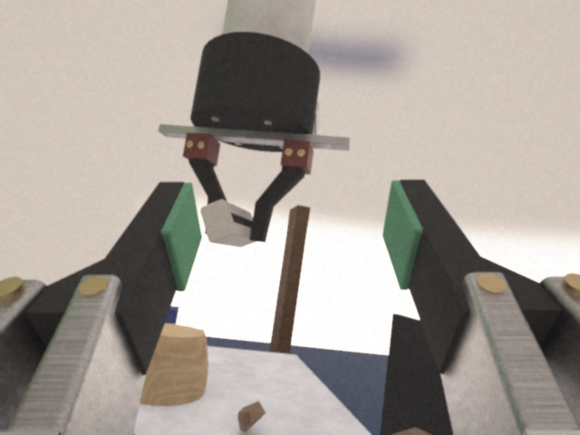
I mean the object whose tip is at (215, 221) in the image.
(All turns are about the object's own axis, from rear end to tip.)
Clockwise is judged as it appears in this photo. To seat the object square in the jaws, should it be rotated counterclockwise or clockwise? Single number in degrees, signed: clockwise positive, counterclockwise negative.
26
